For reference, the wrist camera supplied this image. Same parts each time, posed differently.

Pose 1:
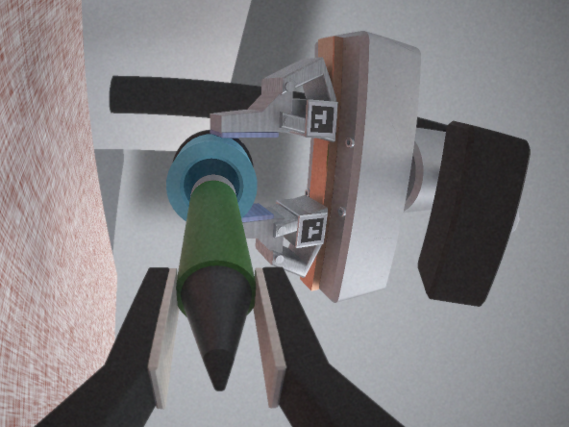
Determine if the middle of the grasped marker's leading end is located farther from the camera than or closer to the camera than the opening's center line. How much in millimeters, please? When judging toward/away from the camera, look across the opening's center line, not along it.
Farther, 2.9 mm
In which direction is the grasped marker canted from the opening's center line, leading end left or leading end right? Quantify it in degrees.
Left, 1°
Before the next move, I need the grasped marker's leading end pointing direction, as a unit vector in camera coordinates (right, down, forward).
[-0.05, -0.43, 0.90]

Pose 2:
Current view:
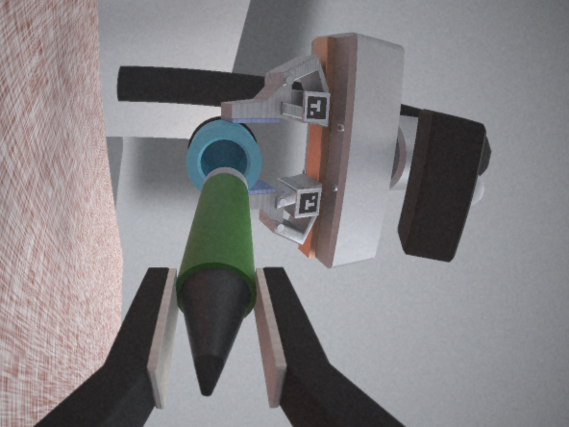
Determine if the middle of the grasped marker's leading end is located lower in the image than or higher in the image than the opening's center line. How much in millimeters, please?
Lower, 2.5 mm
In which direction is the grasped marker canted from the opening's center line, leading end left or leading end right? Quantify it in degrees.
Right, 3°
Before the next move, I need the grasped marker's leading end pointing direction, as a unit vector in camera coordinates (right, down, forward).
[0.03, -0.47, 0.88]

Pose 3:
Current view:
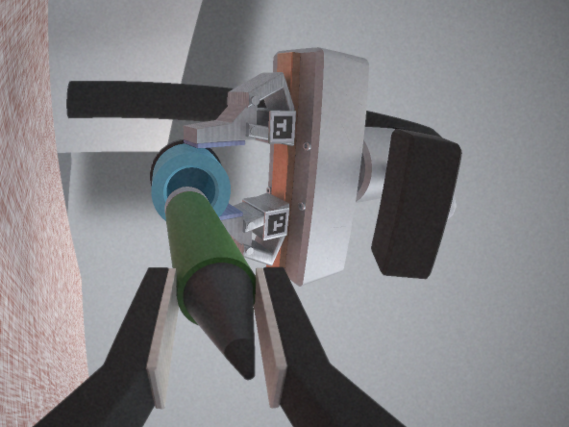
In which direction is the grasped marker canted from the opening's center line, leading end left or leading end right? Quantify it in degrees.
Left, 2°
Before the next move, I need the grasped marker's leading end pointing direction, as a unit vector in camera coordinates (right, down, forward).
[-0.21, -0.35, 0.91]

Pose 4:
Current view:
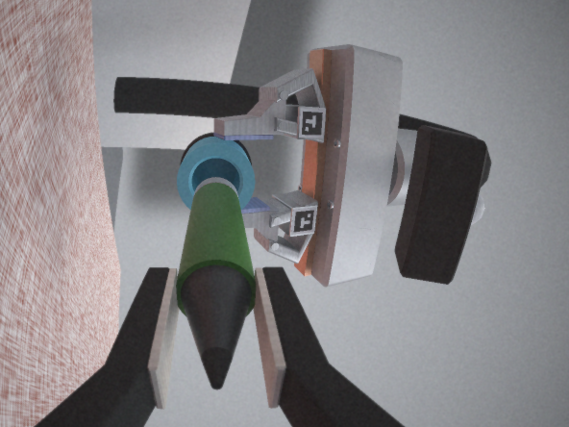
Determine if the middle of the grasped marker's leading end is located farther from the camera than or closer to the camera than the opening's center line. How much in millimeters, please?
0.0 mm
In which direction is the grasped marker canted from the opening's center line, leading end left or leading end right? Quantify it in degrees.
0°
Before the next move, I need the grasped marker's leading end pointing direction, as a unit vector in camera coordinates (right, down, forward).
[-0.03, -0.41, 0.91]

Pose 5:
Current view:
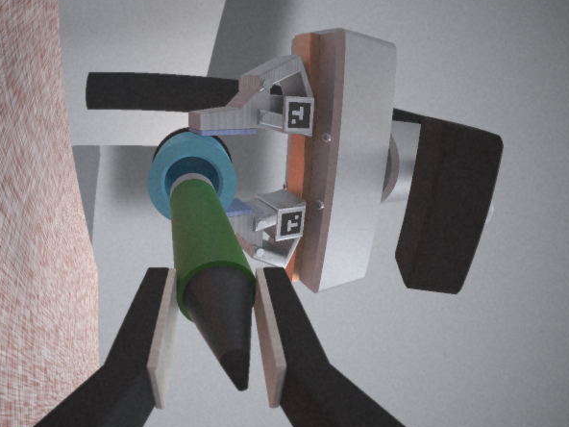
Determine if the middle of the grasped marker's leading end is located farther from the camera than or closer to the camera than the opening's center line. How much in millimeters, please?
Farther, 2.3 mm
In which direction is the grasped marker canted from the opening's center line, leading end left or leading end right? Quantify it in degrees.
Left, 4°
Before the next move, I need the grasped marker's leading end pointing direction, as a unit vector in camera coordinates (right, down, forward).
[-0.17, -0.44, 0.88]

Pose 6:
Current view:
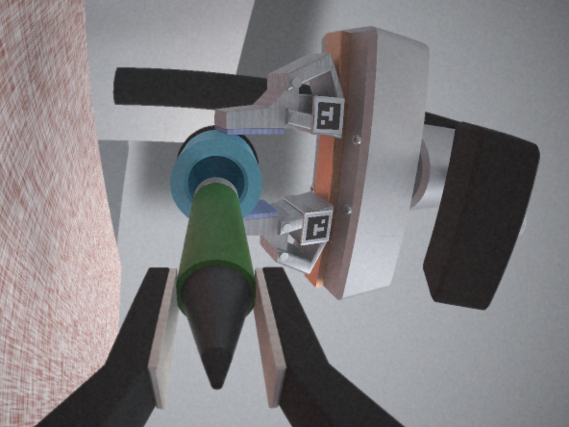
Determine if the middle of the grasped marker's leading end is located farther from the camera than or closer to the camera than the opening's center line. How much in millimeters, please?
Farther, 5.2 mm
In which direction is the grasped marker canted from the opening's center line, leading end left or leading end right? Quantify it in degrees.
Left, 1°
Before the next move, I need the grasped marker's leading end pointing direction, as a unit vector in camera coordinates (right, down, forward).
[-0.03, -0.41, 0.91]
